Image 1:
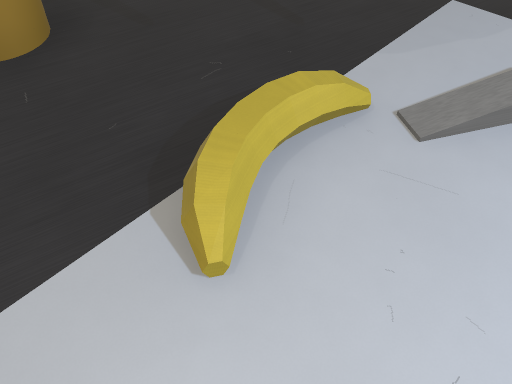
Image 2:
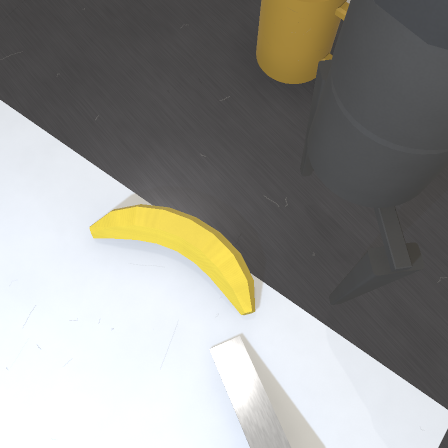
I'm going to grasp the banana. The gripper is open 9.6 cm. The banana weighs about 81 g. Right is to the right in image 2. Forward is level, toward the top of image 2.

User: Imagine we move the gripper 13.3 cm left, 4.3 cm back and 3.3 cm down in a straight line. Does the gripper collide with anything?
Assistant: Yes
